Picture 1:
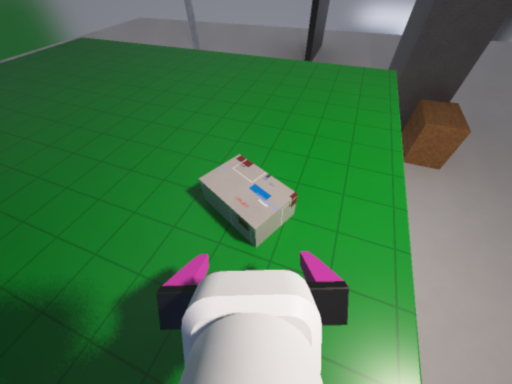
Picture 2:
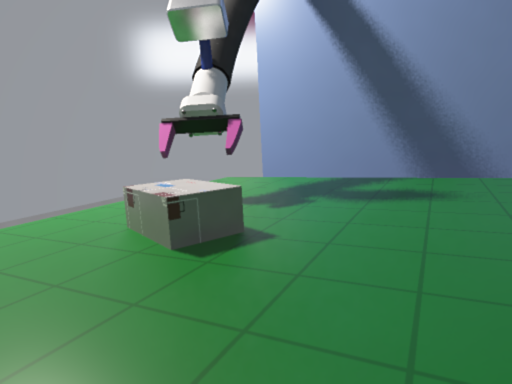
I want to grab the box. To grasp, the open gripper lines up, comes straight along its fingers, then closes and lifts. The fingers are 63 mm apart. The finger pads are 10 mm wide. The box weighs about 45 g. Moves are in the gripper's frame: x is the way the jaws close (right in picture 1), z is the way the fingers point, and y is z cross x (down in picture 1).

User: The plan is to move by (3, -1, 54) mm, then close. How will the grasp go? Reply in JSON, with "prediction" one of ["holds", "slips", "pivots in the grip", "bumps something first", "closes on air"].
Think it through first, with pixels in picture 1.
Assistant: Open fingertips: (223, 232) and (291, 230)
Their height above the table: 22 mm
Way in: clear.
The fingers overlap it by 10 mm from their tips.
They meet a corner or a slope.
That's too steep for friction to hold.
Answer: {"prediction": "slips"}

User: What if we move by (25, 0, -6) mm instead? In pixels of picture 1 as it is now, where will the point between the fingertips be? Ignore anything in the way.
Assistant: (292, 262)

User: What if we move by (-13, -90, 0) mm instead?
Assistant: (228, 124)

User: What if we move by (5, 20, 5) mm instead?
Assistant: (262, 281)

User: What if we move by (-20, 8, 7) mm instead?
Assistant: (226, 265)

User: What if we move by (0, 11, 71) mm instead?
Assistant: (255, 237)

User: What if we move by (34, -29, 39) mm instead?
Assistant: (293, 204)

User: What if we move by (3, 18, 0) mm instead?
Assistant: (259, 282)

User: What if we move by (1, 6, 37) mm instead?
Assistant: (255, 245)
